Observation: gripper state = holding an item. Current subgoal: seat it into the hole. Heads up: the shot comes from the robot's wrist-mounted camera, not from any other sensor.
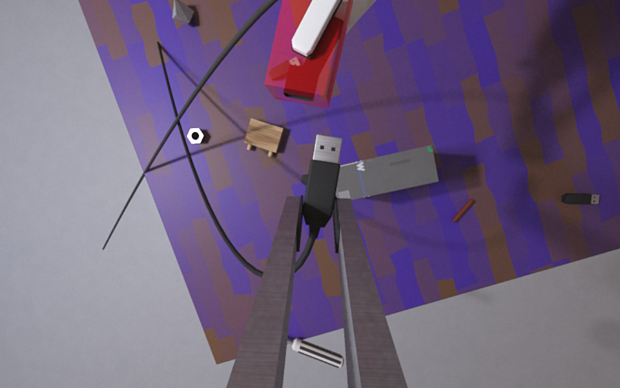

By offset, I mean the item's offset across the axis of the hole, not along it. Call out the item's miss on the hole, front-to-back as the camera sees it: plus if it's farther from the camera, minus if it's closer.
+10.6 mm
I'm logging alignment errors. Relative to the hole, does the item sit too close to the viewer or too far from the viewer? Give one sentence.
It sits too far from the viewer.
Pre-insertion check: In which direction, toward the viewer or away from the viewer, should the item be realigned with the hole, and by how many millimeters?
Toward the viewer, 10.6 mm
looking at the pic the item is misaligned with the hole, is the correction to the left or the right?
to the left
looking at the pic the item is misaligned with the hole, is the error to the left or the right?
to the right
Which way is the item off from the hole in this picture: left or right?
right
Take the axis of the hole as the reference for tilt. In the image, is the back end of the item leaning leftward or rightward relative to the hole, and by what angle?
Rightward, 4°
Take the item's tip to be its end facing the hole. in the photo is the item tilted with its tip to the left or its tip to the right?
left
